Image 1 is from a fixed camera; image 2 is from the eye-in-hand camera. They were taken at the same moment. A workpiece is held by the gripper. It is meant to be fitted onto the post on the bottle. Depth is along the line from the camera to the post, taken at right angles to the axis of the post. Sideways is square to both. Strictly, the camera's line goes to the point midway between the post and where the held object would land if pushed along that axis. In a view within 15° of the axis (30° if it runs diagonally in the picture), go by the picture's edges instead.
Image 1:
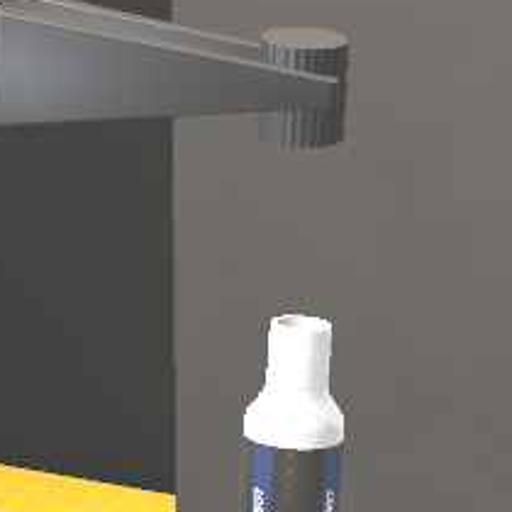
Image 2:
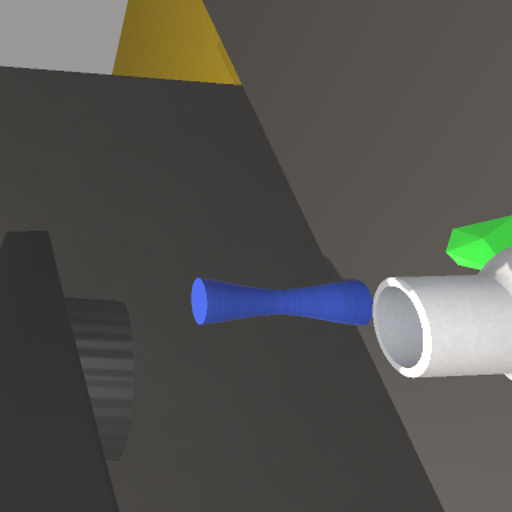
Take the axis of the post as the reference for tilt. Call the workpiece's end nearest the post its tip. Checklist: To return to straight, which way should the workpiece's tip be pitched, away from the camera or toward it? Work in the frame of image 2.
The tip should be pitched 5.4° toward the camera.
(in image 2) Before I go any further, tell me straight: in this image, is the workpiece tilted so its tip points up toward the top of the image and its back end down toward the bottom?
No
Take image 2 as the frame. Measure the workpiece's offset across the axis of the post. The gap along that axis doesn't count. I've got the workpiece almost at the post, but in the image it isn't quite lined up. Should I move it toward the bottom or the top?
top
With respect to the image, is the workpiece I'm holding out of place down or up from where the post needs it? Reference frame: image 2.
down
